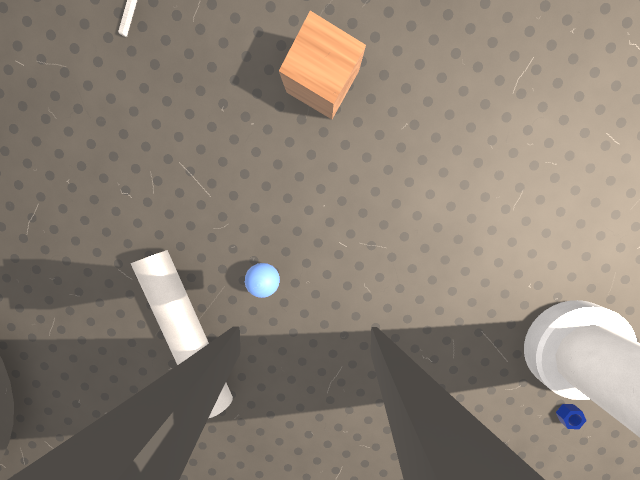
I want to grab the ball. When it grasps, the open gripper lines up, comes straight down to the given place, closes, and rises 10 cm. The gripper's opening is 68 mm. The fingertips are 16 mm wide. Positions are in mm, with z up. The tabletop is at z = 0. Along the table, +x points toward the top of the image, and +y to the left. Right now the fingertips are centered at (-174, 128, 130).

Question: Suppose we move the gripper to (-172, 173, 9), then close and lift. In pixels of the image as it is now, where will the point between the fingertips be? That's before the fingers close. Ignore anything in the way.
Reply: (263, 275)

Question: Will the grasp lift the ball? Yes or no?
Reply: Yes

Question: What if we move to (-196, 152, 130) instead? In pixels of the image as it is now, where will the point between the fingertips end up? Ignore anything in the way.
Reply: (260, 377)

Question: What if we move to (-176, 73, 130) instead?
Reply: (411, 342)

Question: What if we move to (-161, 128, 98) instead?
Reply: (308, 294)

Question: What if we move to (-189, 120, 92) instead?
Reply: (321, 333)

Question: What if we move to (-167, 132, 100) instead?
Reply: (300, 305)

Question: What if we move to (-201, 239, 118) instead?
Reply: (114, 373)

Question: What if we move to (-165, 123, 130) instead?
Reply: (314, 322)
